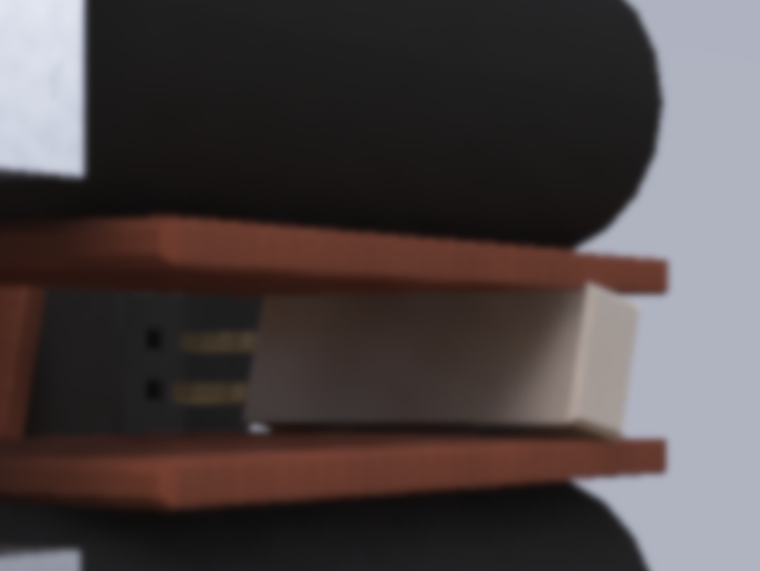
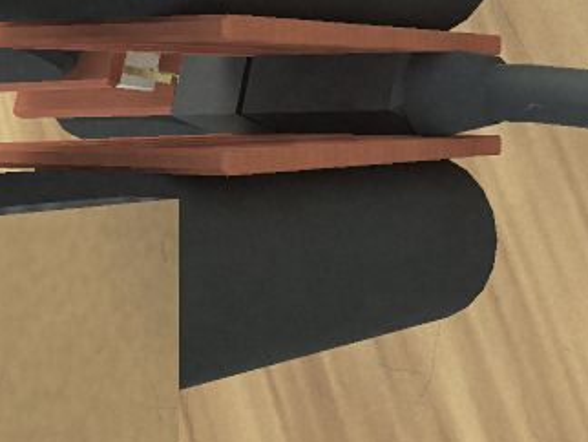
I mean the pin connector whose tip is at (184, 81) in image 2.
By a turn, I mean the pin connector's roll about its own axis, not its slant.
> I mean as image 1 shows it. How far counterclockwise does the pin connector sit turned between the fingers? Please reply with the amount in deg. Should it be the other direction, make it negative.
-13

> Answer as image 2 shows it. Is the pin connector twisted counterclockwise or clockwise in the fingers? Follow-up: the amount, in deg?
Counterclockwise, 13°

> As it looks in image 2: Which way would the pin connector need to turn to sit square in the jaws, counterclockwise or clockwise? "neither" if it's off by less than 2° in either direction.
Clockwise

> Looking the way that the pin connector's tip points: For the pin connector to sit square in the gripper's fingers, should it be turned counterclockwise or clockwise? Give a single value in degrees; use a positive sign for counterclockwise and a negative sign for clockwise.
13
